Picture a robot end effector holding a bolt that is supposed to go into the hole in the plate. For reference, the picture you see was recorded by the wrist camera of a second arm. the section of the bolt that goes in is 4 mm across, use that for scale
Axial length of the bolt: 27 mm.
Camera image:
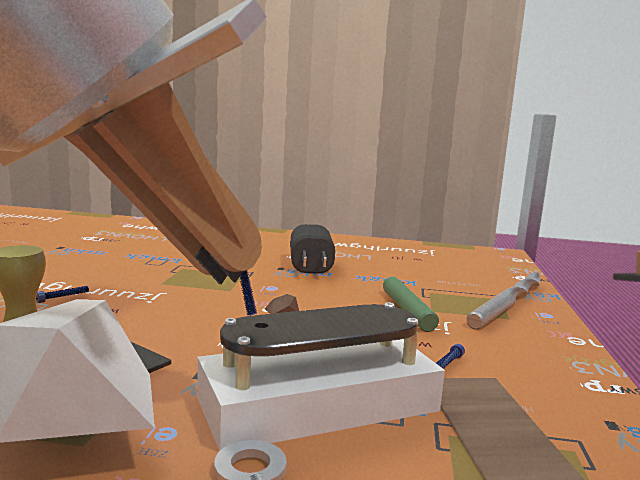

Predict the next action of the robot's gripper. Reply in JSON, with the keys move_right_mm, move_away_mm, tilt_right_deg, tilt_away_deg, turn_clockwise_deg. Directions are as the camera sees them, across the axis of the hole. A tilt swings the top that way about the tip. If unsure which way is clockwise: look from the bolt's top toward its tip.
{"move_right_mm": 3.4, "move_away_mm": 1.5, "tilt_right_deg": 14, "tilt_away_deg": -13, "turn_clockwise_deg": 0}
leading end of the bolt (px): (252, 314)
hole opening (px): (261, 325)
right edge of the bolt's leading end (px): (257, 313)
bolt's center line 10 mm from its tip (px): (246, 286)
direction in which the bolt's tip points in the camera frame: [0.20, 0.98, 0.03]
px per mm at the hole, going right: 2.8
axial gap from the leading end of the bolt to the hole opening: 4.8 mm
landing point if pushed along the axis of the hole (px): (251, 326)
